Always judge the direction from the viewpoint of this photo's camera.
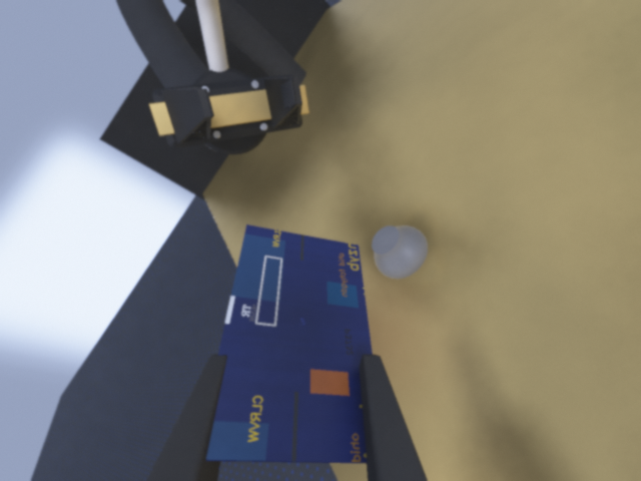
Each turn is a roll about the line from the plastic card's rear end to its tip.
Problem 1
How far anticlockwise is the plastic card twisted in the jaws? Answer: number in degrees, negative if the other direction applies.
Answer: -16

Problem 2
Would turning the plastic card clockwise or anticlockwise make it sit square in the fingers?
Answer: anticlockwise
